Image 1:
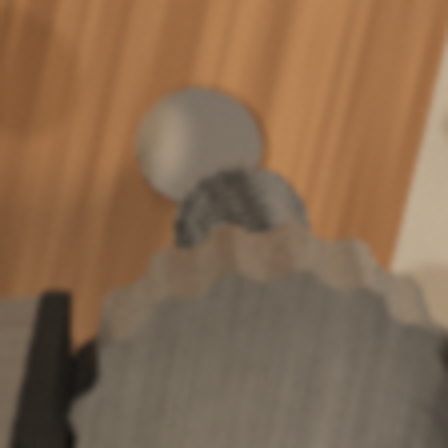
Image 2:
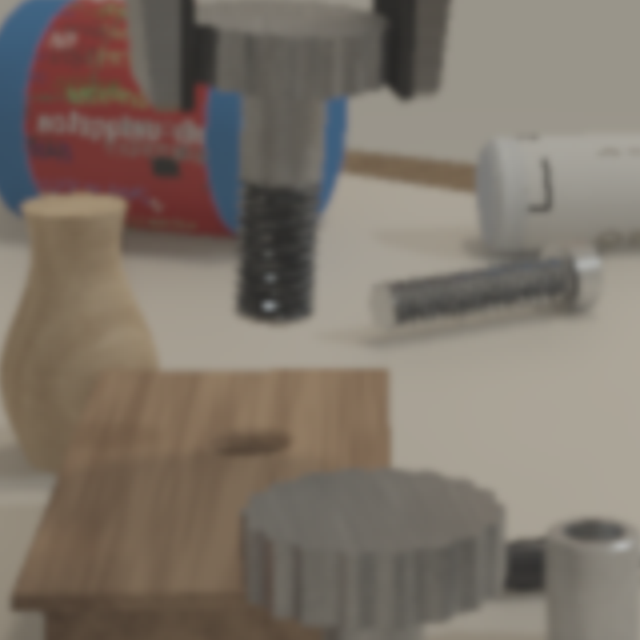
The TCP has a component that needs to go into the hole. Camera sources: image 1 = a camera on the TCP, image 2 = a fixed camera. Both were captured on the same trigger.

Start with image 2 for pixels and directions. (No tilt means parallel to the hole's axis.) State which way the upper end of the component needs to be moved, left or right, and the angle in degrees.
Left, 3.5 degrees

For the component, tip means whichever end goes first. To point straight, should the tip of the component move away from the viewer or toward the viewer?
toward

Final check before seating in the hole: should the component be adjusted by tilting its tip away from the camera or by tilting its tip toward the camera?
It should be adjusted by tilting its tip 3.2° toward the camera.
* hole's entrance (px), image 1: (198, 152)
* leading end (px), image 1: (240, 223)
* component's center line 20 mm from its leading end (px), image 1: (253, 321)
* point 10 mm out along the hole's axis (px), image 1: (196, 183)
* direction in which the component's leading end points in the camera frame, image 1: [-0.03, -0.19, 0.98]
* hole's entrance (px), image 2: (247, 441)
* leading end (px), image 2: (273, 313)
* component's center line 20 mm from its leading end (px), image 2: (280, 178)
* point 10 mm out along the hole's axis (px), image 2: (245, 374)
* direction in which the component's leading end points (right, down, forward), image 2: [-0.07, 0.96, 0.26]
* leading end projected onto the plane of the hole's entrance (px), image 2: (275, 440)
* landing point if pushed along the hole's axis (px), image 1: (240, 160)

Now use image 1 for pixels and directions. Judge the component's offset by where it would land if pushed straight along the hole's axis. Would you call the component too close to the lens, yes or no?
No

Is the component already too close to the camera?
No
